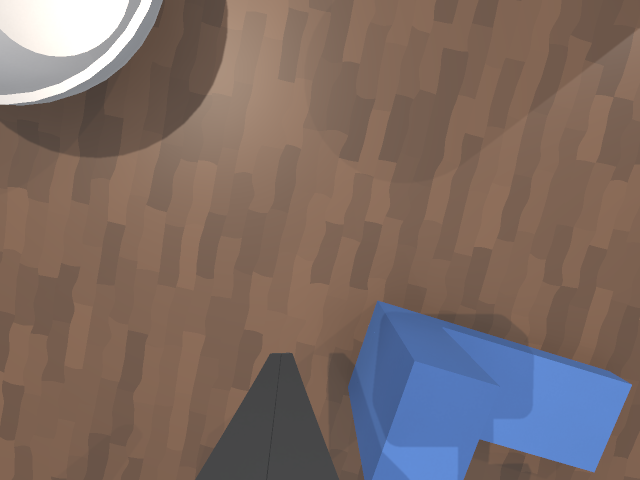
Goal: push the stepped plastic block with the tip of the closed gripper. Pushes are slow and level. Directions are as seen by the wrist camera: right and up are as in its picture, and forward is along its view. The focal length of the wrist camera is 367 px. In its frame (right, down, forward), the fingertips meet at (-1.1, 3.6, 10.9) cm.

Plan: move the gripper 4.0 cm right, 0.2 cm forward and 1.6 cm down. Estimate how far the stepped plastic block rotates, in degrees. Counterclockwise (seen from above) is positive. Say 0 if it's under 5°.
0
